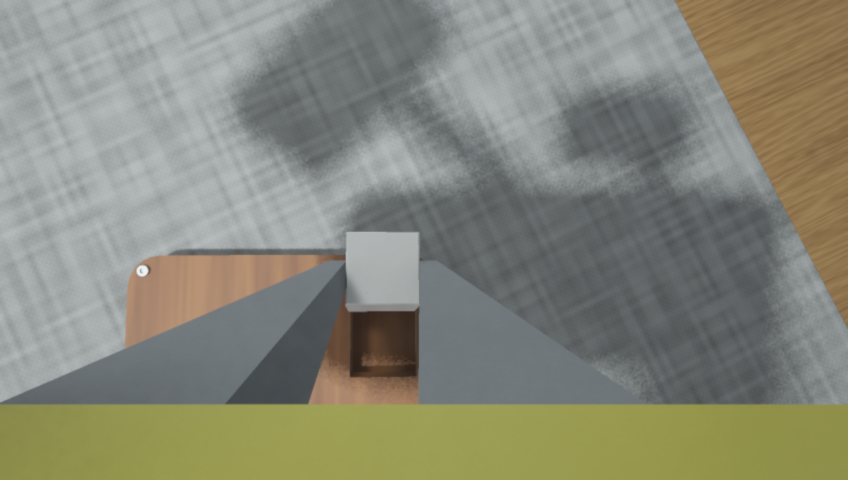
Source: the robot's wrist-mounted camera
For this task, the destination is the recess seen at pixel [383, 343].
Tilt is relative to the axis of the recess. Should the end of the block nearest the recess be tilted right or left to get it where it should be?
right

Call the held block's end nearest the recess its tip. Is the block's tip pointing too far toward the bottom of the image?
Yes

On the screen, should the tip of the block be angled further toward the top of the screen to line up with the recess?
Yes

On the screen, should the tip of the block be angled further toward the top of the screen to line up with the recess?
Yes

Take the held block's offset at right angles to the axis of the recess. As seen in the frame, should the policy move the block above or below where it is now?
Below

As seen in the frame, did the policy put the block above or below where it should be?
Above

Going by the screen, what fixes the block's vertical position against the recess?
Bring it lower
